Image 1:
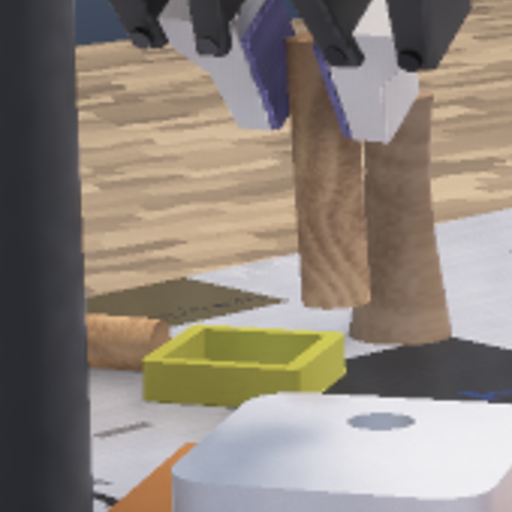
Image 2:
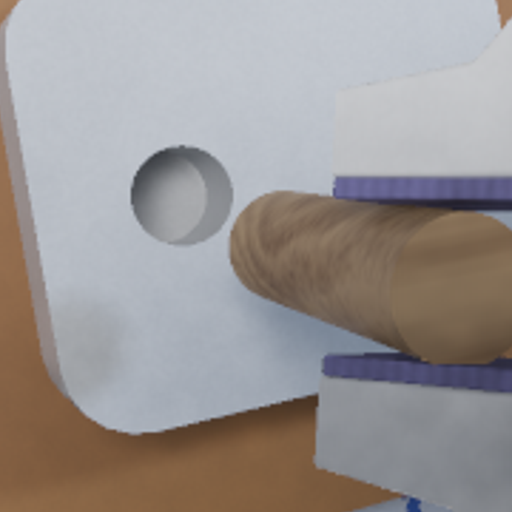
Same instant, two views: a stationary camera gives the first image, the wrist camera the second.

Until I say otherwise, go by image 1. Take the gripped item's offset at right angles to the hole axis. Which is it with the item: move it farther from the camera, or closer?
Move it farther from the camera, 3.4 mm.

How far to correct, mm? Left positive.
-8.3 mm

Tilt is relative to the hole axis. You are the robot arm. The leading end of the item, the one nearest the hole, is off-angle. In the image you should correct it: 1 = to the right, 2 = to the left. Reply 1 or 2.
2
